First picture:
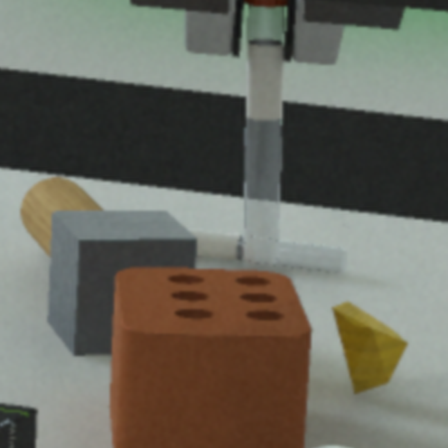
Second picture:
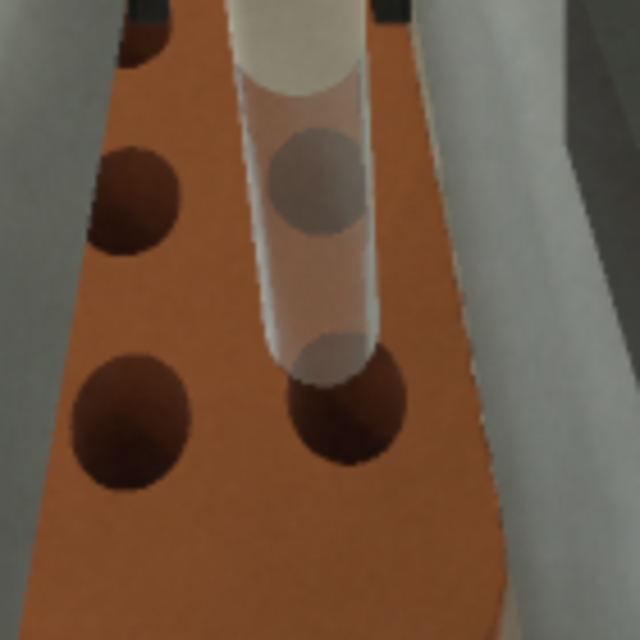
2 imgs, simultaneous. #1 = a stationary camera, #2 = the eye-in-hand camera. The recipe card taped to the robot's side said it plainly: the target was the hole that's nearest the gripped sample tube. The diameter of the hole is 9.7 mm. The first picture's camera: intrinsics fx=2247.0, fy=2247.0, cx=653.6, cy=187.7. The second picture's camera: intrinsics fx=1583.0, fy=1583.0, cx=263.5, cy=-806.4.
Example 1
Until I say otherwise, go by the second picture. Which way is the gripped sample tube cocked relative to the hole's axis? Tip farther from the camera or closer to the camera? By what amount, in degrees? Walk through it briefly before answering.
If it were straight, the gripped sample tube would be seen about 28° from end-on
It's seen about 25° from end-on
Its tail end leans 28 - 25 = 3° closer to the camera, so its tip points farther from the camera
=> Farther, 3°

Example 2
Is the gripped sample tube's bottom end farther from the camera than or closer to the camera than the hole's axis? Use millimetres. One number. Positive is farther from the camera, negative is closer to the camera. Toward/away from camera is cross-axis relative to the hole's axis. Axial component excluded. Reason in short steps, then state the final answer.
The second picture: tip at (322, 327), hole at (346, 395)
The first picture: tip at (260, 260), hole at (265, 315)
Let g be the gap along the axis, d the offset away from the second picture's camera, and s the offset to the right in the second picture
s ≈ -1.9 mm
In the second picture it looks 4.0 mm out along the axis: 0.44 g + 0.9 d + 0.01 s = 4.0
In the first picture it looks 13.5 mm out along the axis: 0.97 g + 0.26 d - 0.01 s = 13.5
Solving: g = 14.6 mm, d = -2.7 mm
=> -2.7

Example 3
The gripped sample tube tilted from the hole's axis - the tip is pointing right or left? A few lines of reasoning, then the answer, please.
Tip at (322, 327)
30 mm back along its center line: (302, 88)
If it were straight, that would be at (319, 67)
The difference has a component of 16.7 px left
At about 15.18 px/mm, that's 16.7 / 15.18 = 1.1 mm
Its tail end leans asin(1.1 / 30) = 2° that way, so its tip points right
=> Right

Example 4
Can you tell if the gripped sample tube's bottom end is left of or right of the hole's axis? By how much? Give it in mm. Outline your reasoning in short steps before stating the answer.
Tip at (322, 327), hole at (346, 395)
Gap along the axis ≈ 14.7 mm
Pushed straight in, it lands at (323, 434)
Its miss has a component of 23.4 px left
Scale that way ≈ 12.57 px/mm
Offset = 23.4 / 12.57 = 1.9 mm
=> Left, 1.9 mm
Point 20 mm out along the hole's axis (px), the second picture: (346, 247)
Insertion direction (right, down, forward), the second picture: [0.02, 0.89, 0.45]
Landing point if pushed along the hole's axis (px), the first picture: (257, 317)
